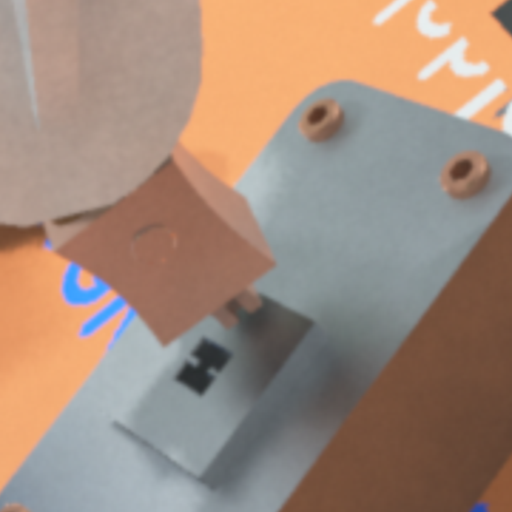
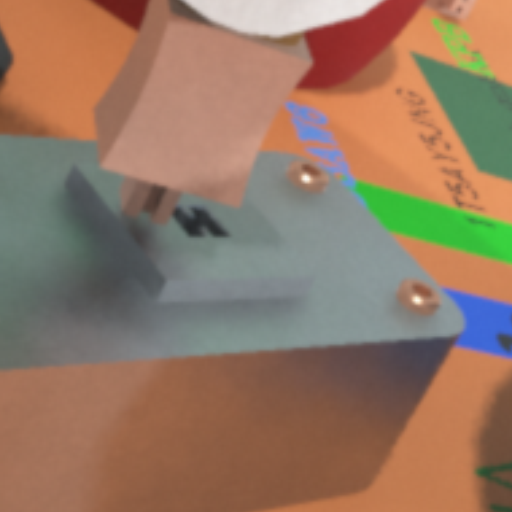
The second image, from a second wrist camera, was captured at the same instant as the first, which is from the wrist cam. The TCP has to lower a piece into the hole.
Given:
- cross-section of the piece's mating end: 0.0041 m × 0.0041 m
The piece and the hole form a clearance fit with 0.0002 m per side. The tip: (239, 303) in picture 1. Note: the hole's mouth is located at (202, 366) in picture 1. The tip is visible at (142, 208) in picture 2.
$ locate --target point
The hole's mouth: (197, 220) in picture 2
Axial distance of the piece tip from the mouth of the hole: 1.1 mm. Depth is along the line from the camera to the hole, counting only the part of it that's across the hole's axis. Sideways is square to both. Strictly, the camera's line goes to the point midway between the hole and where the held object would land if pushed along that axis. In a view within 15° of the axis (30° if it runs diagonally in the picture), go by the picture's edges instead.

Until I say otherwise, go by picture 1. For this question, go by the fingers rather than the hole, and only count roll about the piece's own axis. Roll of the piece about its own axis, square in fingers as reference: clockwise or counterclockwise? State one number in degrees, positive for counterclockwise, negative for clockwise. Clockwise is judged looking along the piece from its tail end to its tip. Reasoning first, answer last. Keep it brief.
Across its tip, its midline runs from (222, 316) to (257, 291)
Square in the fingers, that would run from (223, 318) to (256, 288)
So it's rolled about 9° clockwise
=> -9
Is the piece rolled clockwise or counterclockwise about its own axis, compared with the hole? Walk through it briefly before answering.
Across its tip, its midline runs from (222, 316) to (257, 291)
Matched to the hole, that would run from (226, 321) to (252, 286)
So it's rolled about 25° clockwise
=> Clockwise
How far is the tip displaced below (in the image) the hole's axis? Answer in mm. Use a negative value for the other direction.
-6.5
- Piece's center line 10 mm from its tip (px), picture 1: (175, 243)
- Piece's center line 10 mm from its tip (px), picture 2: (186, 116)
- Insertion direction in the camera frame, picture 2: [-0.48, 0.80, 0.35]
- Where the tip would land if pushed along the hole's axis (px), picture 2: (137, 218)
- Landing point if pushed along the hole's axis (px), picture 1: (246, 310)
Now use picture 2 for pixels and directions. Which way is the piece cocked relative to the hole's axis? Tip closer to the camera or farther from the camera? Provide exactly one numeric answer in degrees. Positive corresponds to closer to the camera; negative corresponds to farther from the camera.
0
